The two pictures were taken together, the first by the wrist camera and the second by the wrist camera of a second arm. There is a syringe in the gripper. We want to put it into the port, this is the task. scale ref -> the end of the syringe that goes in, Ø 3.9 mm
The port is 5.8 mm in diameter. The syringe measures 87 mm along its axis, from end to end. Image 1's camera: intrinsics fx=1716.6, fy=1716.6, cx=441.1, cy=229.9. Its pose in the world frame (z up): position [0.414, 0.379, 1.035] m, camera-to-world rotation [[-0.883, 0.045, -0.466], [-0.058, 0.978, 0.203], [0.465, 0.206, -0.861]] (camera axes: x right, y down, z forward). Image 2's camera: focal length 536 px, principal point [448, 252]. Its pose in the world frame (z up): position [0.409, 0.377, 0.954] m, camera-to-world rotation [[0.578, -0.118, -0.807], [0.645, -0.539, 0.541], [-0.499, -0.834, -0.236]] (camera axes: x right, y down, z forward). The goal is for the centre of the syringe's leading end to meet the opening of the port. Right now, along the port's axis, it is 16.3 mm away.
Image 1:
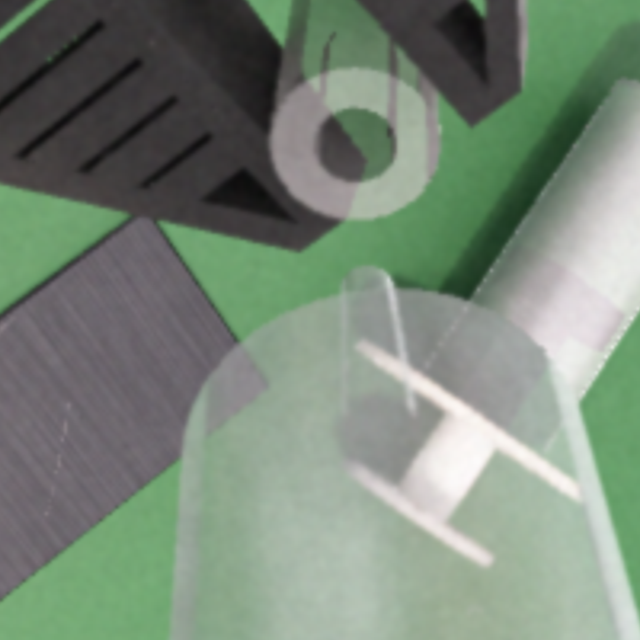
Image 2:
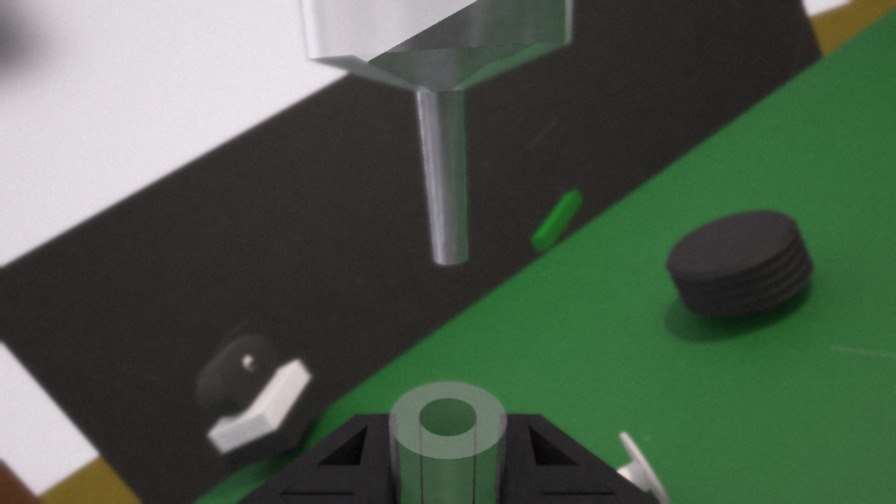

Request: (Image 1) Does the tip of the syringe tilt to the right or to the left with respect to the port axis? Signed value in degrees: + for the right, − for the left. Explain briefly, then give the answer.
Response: Tip at [366, 287]
20 mm back along its center line: [387, 484]
If it were straight, that would be at [359, 487]
The difference has a component of 27.2 px to the right
At about 19.36 px/mm, that's 27.2 / 19.36 = 1.4 mm
Its back end leans asin(1.4 / 20) = 4° that way, so its tip points to the left
=> -4
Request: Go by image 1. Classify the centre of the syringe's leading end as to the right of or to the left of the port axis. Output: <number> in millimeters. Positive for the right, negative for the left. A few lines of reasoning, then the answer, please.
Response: Tip at [366, 287], port at [355, 145]
Gap along the axis ≈ 16.3 mm
Pushed straight in, it lands at [370, 167]
Its miss has a component of 16.2 px to the right
Scale that way ≈ 14.32 px/mm
Offset = 16.2 / 14.32 = 1.1 mm
=> 1.1
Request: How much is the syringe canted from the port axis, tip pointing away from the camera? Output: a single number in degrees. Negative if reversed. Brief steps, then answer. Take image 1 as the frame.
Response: If it were straight, the syringe would be seen about 31° from end-on
It's seen about 31° from end-on
Its back end leans 31 - 31 = 0°
=> 0
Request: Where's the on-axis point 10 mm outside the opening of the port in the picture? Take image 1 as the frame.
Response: [351, 214]
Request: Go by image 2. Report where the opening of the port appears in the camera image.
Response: [447, 416]
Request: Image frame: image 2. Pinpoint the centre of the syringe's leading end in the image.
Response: [450, 258]
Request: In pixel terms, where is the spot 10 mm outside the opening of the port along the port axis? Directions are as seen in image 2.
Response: [447, 329]
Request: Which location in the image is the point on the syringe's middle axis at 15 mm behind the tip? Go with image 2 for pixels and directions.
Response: [440, 90]
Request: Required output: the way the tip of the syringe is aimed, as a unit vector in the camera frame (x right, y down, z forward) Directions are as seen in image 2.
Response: [0.06, 0.94, 0.34]
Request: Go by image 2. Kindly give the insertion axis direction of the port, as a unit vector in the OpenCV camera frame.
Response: [0.00, 0.93, 0.37]
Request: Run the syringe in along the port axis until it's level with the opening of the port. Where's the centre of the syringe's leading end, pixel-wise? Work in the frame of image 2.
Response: [450, 403]
